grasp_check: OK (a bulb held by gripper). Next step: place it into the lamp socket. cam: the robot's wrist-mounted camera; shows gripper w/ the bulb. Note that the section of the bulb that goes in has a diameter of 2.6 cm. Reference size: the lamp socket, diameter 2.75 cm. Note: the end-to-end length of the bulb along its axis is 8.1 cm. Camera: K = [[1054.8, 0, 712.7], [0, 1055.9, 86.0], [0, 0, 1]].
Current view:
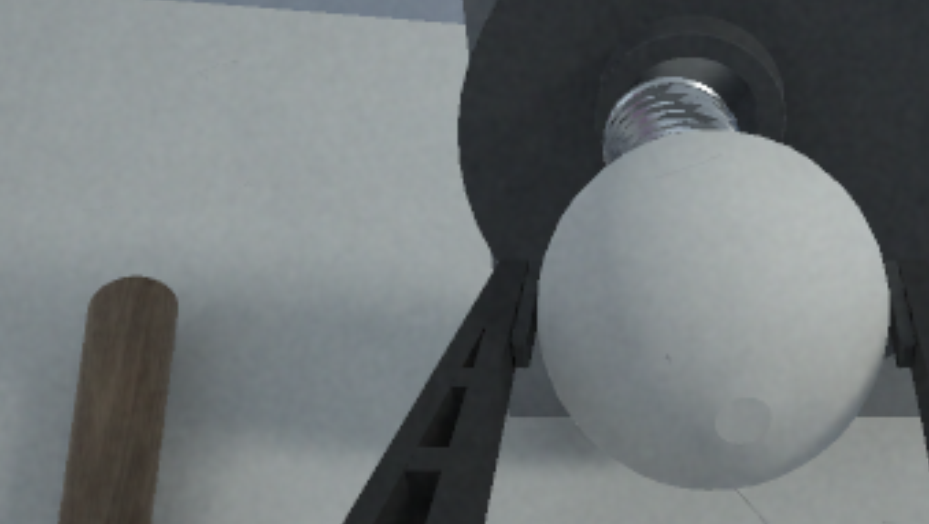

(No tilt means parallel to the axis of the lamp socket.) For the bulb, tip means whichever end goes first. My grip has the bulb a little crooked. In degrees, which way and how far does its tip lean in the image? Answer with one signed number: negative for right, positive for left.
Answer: 8°
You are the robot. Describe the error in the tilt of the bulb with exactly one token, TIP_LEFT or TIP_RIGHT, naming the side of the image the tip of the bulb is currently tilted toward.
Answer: TIP_LEFT
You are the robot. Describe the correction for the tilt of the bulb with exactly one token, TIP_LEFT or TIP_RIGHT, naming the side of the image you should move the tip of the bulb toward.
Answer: TIP_RIGHT
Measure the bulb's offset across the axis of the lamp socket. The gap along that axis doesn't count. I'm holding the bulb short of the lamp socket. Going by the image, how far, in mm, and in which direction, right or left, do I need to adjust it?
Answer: 4 mm, right
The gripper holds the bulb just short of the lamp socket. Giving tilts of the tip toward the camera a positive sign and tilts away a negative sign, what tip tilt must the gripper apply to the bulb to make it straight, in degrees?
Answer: +4°
